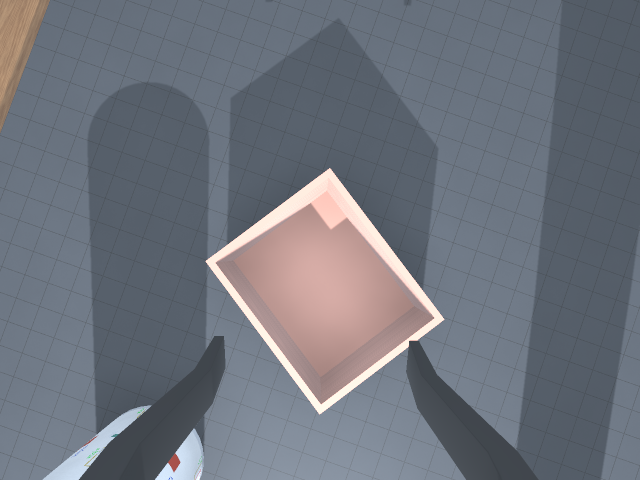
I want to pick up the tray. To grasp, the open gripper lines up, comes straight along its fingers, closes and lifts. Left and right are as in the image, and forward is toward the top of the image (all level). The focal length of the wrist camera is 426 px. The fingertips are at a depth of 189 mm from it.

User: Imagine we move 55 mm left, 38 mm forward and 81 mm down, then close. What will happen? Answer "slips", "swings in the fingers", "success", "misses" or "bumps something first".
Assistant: success

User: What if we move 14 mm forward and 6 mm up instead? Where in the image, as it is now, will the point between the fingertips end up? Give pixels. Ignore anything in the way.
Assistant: [316, 325]

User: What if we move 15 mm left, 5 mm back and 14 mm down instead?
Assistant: [285, 357]

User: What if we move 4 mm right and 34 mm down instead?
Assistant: [325, 338]

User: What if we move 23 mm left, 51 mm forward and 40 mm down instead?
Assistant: [273, 242]
